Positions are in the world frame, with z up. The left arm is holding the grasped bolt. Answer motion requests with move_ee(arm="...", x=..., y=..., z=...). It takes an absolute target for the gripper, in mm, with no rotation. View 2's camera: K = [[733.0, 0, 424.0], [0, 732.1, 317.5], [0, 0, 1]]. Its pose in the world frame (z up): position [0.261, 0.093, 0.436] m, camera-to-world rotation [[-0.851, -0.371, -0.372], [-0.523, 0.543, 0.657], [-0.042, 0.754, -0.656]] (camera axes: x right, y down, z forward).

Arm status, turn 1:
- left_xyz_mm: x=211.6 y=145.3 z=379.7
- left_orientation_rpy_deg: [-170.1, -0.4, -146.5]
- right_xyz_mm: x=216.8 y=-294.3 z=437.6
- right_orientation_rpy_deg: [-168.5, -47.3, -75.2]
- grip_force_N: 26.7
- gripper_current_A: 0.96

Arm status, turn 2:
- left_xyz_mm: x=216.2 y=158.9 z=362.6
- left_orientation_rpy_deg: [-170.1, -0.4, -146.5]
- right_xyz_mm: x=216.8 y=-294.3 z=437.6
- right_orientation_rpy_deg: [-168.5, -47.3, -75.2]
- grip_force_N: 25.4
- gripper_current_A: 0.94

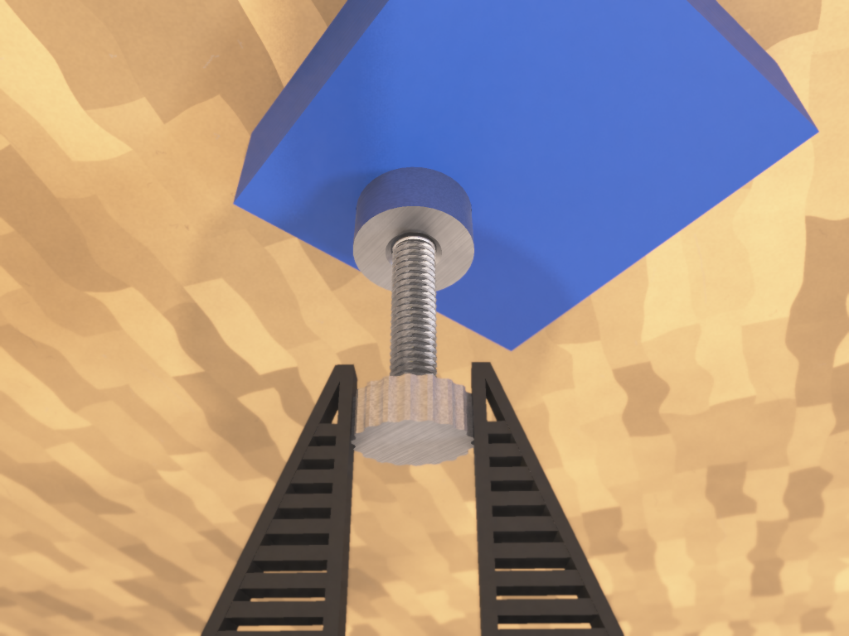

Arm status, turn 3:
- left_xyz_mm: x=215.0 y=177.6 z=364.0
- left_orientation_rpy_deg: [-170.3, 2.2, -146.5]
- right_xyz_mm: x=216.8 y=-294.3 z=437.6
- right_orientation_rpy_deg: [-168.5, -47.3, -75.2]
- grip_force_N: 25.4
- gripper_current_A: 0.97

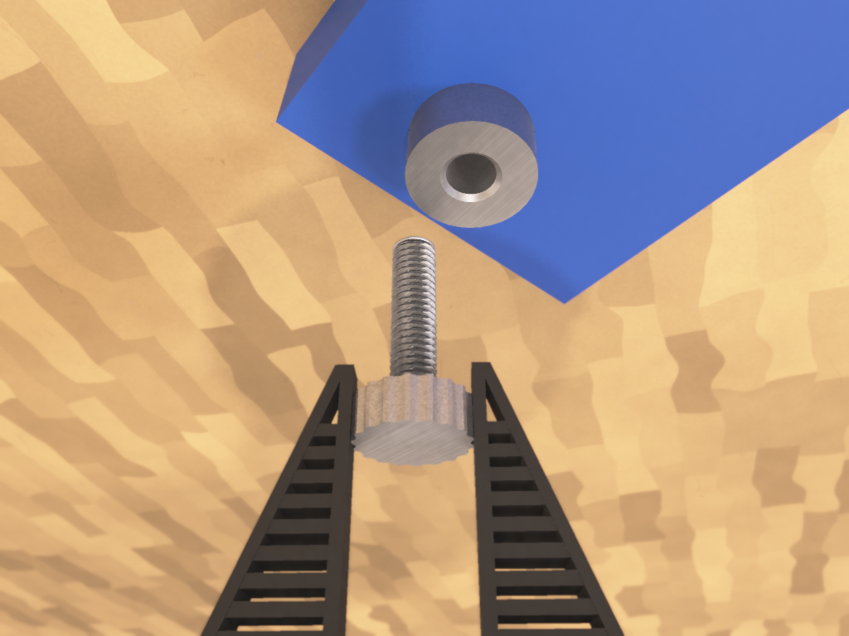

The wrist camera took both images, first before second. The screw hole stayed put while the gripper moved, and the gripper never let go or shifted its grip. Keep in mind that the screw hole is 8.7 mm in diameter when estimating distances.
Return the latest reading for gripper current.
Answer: 0.97 A
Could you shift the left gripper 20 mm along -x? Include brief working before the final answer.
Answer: Now at x=215.0 y=177.6 z=364.0
Move by x=-20.0 y=0.0 z=0.0
x: 215.0 - 20.0 = 195.0
y: 177.6 + 0.0 = 177.6
z: 364.0 + 0.0 = 364.0
So: move_ee(arm="left", x=195.0, y=177.6, z=364.0)
